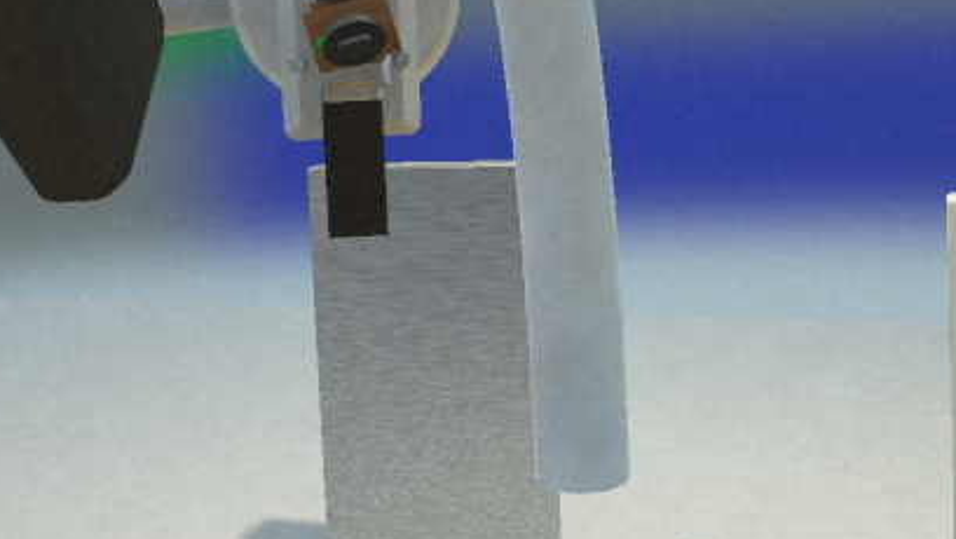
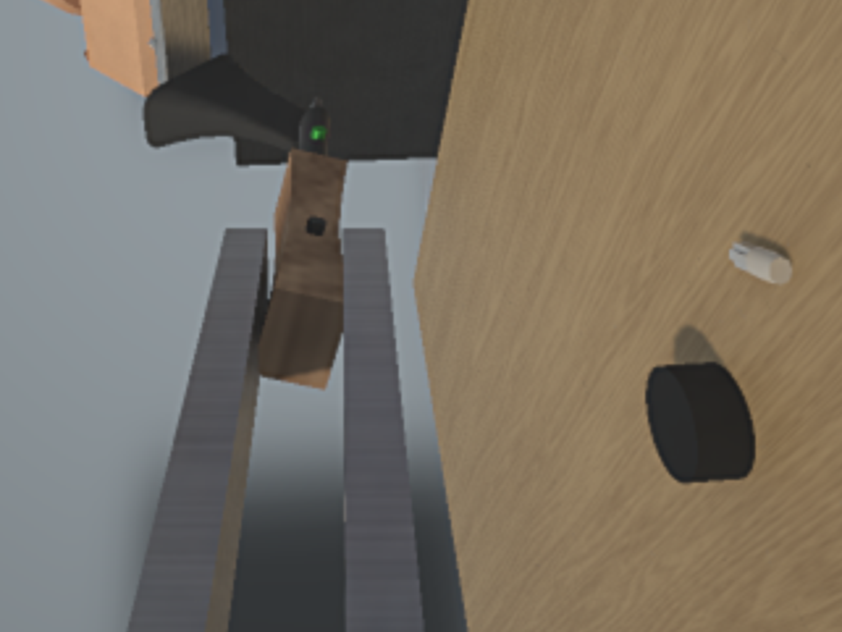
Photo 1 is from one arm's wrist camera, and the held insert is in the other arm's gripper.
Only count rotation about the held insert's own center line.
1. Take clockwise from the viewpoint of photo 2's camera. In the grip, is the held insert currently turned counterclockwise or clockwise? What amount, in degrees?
clockwise, 14 degrees
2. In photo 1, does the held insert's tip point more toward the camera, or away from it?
toward
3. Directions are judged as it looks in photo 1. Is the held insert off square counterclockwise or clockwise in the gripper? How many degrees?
counterclockwise, 14 degrees
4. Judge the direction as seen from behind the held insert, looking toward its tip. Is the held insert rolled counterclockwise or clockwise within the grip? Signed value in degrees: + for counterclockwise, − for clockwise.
-14
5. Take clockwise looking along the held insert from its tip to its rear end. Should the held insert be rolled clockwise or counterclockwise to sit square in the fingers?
clockwise
